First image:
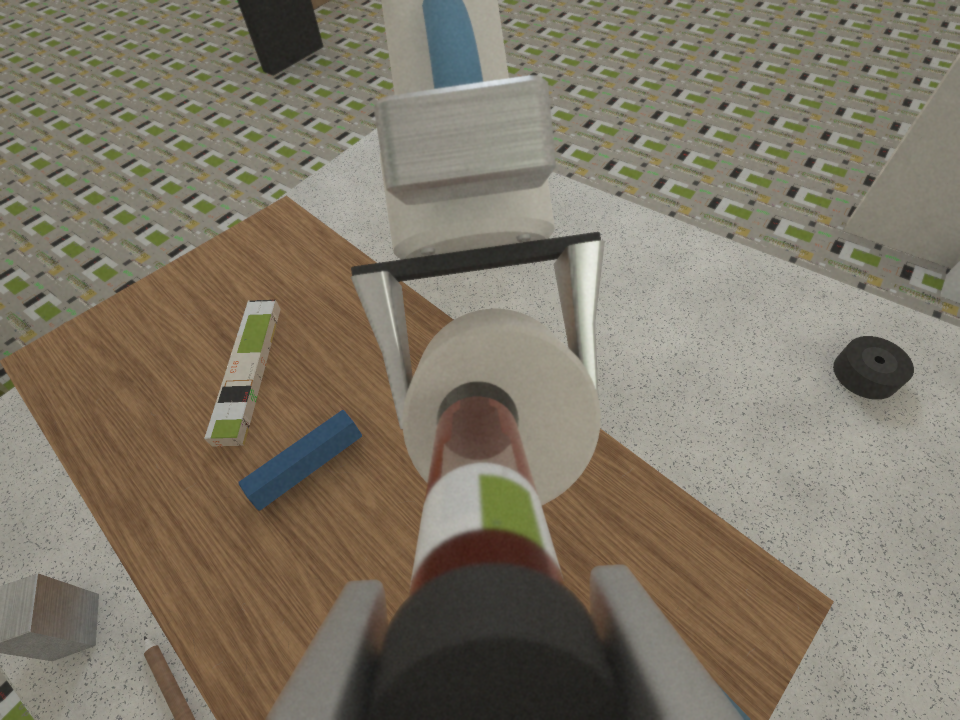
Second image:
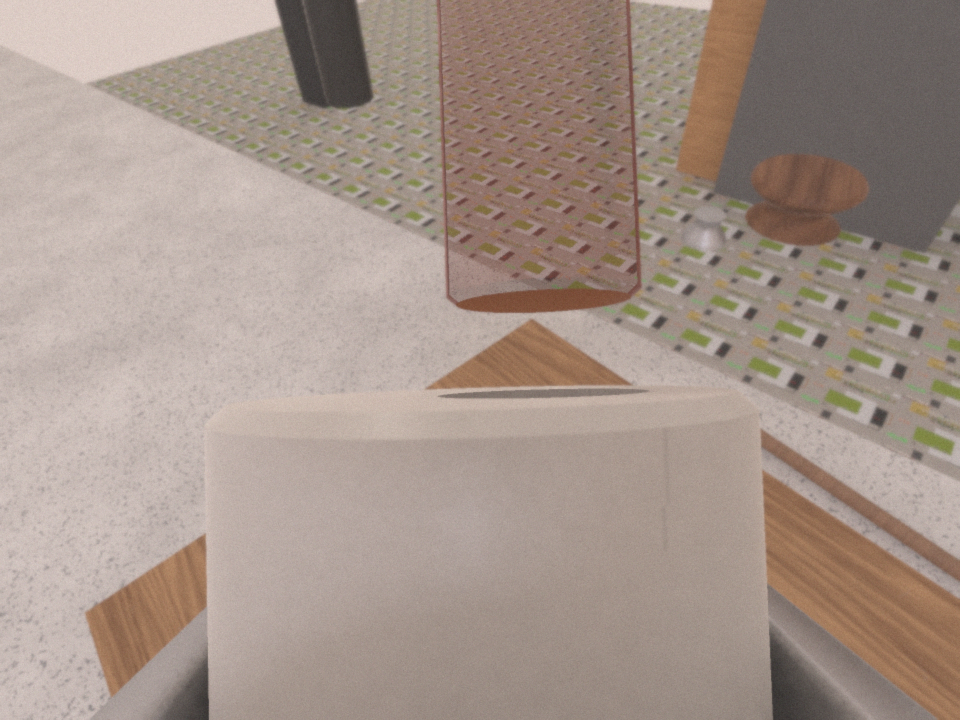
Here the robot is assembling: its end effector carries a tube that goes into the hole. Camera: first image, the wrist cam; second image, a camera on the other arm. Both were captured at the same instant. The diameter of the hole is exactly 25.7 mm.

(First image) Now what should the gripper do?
It's lined up and straight, so push it straight in.
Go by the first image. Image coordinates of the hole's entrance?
(477, 421)
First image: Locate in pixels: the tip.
(477, 435)
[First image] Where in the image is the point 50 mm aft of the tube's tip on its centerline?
(482, 521)
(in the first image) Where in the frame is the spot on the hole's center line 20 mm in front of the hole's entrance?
(479, 444)
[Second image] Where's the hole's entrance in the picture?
(541, 392)
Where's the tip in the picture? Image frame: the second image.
(542, 302)
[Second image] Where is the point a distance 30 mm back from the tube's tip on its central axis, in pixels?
(533, 66)
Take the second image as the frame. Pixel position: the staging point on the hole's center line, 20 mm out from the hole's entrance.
(536, 232)
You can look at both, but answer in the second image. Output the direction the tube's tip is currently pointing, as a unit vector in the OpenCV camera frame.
[0.03, 1.00, -0.03]
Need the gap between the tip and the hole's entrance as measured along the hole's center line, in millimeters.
11 mm
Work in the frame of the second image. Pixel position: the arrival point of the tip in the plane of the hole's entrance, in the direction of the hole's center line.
(545, 392)
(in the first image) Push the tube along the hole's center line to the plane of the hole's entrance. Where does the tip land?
(476, 422)
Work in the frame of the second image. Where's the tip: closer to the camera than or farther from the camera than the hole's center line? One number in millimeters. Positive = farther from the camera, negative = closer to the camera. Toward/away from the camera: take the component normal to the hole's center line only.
1
